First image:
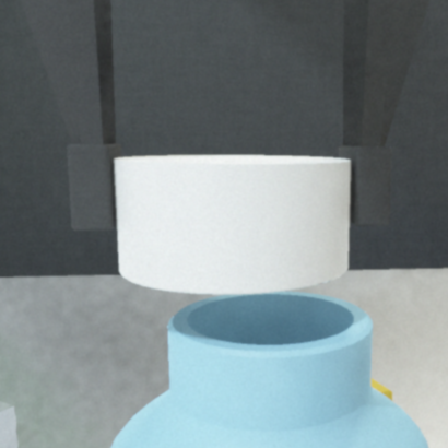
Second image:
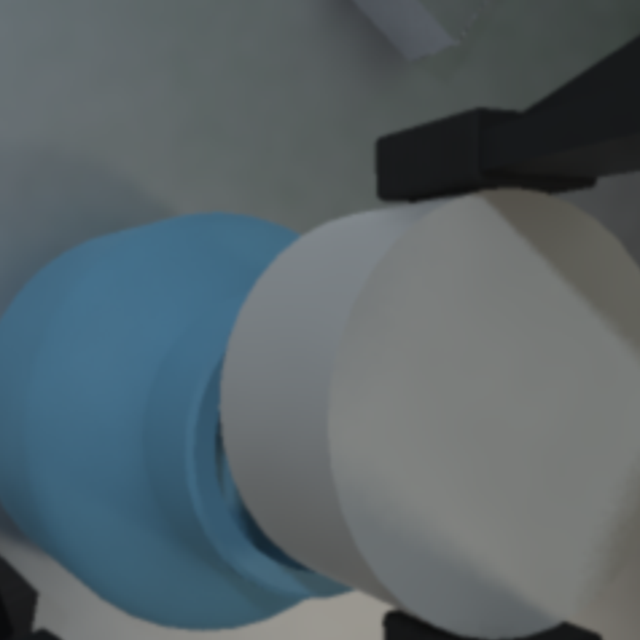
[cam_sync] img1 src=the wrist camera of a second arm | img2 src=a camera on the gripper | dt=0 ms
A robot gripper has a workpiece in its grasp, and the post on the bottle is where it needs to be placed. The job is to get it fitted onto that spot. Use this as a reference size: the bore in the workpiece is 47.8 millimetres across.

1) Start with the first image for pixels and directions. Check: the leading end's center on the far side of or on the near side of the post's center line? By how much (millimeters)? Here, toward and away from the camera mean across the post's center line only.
0.2 mm to the near side
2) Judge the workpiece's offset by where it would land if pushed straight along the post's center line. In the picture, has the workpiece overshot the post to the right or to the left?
It has overshot to the left.
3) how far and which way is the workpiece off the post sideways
7.9 mm left
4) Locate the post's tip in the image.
(271, 316)
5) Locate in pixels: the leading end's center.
(236, 265)
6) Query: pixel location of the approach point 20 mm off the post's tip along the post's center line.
(271, 231)
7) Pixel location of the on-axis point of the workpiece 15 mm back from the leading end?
(235, 199)
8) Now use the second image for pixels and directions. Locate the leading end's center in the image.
(383, 397)
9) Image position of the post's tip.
(329, 443)
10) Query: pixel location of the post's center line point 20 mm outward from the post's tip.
(419, 462)
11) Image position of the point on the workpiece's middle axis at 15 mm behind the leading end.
(461, 406)
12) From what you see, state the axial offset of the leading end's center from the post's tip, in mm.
12.3
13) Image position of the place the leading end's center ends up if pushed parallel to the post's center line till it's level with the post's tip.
(331, 390)
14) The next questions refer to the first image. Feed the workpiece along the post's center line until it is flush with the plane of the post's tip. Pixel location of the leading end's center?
(237, 316)
